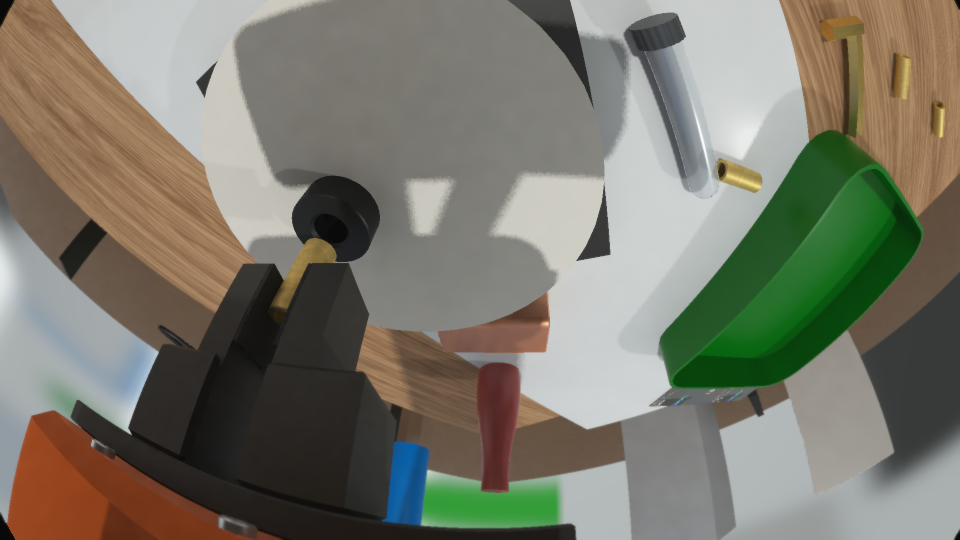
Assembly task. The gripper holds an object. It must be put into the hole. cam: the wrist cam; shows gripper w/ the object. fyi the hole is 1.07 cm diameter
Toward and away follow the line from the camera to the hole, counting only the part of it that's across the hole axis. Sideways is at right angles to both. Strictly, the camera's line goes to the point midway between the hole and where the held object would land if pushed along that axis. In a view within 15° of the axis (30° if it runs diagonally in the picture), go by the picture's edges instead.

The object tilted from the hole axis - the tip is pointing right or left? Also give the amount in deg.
0°

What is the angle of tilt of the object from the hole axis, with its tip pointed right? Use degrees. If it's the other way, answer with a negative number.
0

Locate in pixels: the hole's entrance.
[329, 231]

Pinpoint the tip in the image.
[320, 251]

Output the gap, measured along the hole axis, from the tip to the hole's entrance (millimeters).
7.3 mm

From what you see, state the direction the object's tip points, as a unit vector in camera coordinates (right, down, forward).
[0.06, -0.72, 0.69]

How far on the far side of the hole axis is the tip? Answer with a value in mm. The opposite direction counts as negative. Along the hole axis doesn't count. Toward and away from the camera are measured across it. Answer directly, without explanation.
0.7

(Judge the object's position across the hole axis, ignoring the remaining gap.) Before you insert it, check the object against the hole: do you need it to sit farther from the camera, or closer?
Closer
